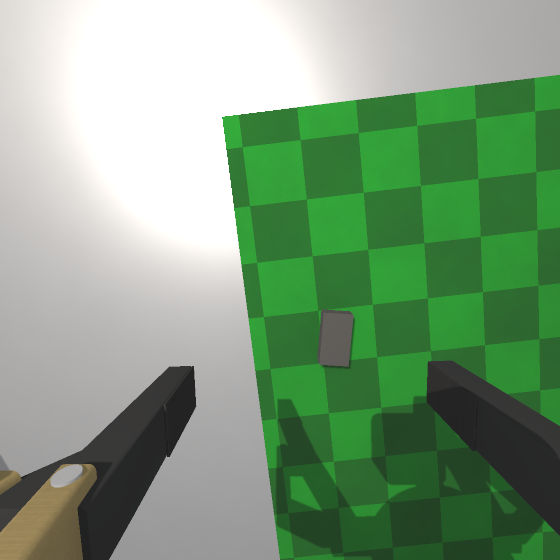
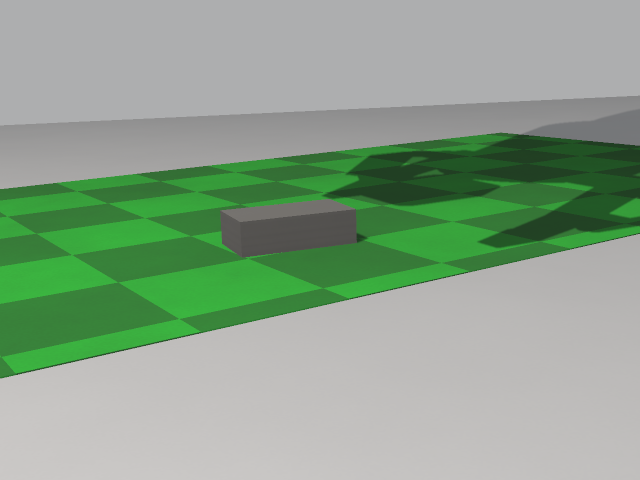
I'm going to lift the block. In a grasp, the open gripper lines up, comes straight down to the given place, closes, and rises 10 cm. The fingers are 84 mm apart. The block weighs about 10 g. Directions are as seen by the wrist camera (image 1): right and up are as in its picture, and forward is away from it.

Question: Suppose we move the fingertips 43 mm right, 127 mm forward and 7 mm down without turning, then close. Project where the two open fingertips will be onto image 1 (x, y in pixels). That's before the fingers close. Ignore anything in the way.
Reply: (295, 337) and (400, 334)

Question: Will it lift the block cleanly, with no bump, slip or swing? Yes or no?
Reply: Yes

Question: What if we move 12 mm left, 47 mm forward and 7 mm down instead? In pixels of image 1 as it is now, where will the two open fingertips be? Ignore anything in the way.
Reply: (199, 366) and (359, 363)

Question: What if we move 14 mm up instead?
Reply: (195, 348) and (426, 343)
